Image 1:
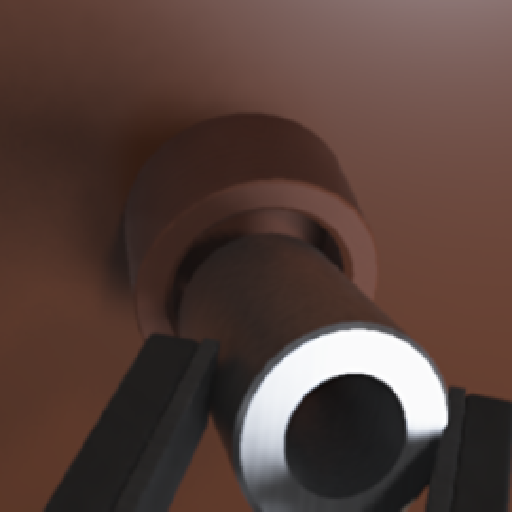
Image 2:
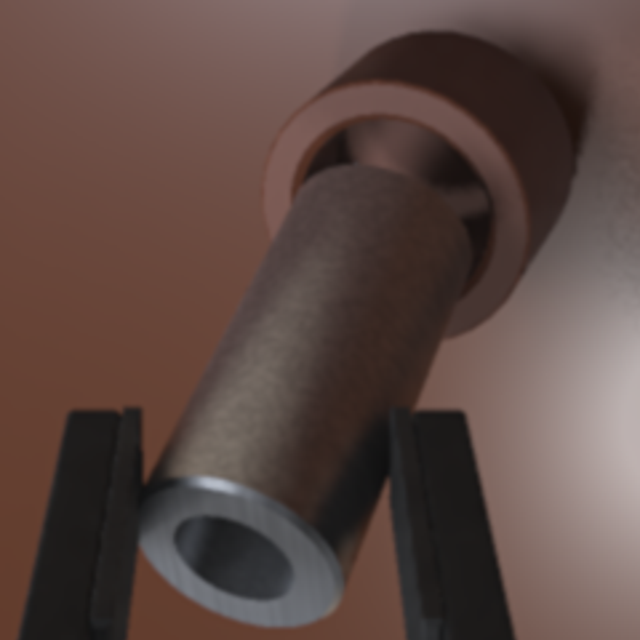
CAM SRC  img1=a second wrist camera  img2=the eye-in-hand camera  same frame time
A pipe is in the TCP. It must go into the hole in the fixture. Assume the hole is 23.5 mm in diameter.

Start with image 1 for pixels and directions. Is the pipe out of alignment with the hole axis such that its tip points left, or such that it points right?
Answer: left
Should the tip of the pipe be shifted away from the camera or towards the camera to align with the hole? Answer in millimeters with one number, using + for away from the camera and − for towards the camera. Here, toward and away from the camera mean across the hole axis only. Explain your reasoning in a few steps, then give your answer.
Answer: Image 1: tip at (262, 313), hole at (261, 288)
Image 2: tip at (380, 238), hole at (390, 216)
Let g be the gap along the axis, d the offset away from image 1's camera, and s the offset to the right in image 1
s ≈ -0.7 mm
In image 1 it looks 3.1 mm out along the axis: 0.57 g + 0.82 d = 3.1
In image 2 it looks 2.6 mm out along the axis: 0.49 g - 0.48 d + 0.73 s = 2.6
Solving: g = 6.0 mm, d = -0.4 mm
=> 0.4
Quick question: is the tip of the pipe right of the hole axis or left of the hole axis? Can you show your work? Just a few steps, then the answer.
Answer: Tip at (262, 313), hole at (261, 288)
Gap along the axis ≈ 6.1 mm
Pushed straight in, it lands at (255, 288)
Its miss has a component of 5.5 px left
Scale that way ≈ 7.6 px/mm
Offset = 5.5 / 7.6 = 0.7 mm
=> left
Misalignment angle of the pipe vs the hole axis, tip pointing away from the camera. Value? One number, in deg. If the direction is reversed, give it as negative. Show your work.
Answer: Tip at (262, 313)
30 mm back along its center line: (311, 383)
If it were straight, that would be at (305, 467)
The difference has a component of 66.4 px towards the camera
At about 7.12 px/mm, that's 66.4 / 7.12 = 9.3 mm
Its back end leans asin(9.3 / 30) = 18° that way, so its tip points away from the camera
=> 18
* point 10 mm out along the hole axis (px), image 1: (273, 330)
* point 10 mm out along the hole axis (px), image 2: (362, 249)
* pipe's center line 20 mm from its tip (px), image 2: (323, 362)
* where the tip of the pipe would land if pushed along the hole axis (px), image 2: (397, 218)
